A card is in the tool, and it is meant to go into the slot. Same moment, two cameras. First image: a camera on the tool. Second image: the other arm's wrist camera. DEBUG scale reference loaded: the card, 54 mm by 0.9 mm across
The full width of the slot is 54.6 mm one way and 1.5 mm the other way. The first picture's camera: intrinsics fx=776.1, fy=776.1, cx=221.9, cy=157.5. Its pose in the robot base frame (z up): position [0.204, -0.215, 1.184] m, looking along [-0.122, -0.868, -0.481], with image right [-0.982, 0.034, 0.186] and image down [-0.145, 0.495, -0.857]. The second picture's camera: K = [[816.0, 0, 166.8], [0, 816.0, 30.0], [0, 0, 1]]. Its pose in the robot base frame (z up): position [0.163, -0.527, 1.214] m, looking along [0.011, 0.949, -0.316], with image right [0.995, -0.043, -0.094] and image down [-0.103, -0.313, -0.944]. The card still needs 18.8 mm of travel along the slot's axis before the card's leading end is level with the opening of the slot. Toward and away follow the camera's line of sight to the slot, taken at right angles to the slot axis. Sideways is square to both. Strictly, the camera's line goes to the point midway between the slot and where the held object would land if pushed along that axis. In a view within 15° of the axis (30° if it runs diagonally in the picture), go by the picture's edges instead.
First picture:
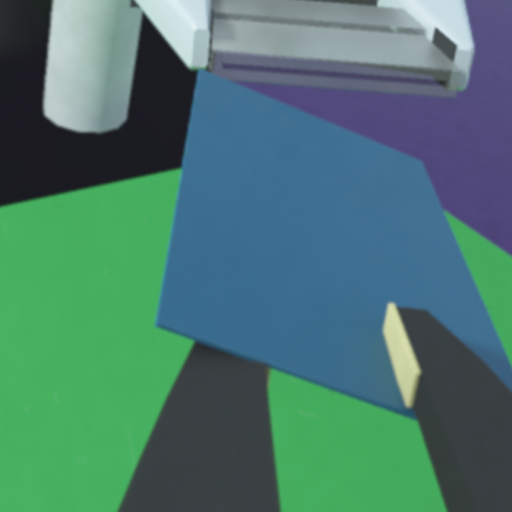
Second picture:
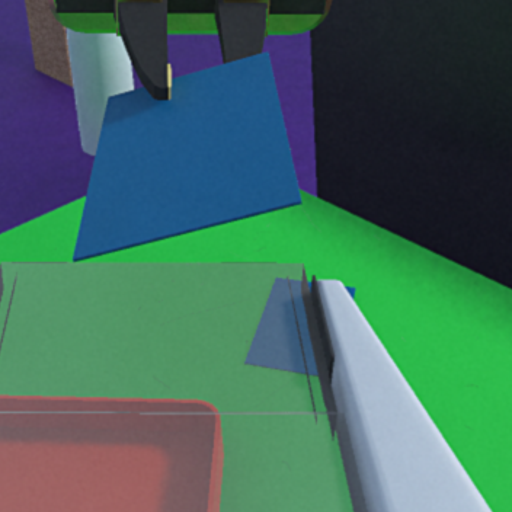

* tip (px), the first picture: (312, 117)
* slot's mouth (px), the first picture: (335, 74)
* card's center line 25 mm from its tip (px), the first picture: (321, 169)
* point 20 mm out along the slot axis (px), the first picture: (348, 101)
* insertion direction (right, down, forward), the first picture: [-0.01, -0.38, 0.92]
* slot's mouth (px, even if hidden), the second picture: (152, 274)
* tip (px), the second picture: (185, 232)
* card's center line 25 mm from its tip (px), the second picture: (185, 174)
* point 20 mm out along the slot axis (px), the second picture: (153, 212)
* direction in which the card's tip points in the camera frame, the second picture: [-0.03, 0.36, -0.93]
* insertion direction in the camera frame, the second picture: [0.01, 0.43, -0.90]
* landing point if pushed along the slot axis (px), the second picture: (187, 292)
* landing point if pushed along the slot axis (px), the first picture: (303, 91)
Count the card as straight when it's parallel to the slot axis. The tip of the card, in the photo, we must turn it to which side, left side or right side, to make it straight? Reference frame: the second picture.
right
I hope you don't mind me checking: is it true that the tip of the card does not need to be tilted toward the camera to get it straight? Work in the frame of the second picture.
Yes
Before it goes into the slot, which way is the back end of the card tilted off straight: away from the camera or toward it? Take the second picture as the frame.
The back end is tilted 4.2° away from the camera.
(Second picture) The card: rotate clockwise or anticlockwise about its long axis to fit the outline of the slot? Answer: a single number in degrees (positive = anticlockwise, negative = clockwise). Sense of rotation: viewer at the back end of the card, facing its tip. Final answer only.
+18.6
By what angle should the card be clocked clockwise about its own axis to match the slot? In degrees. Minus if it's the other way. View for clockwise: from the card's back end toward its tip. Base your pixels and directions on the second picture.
-18.6
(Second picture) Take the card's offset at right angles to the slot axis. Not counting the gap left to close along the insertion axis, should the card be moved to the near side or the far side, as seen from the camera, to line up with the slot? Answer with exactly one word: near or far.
near
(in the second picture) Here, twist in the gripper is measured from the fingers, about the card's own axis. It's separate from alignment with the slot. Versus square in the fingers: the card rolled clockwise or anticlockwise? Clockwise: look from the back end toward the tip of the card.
clockwise
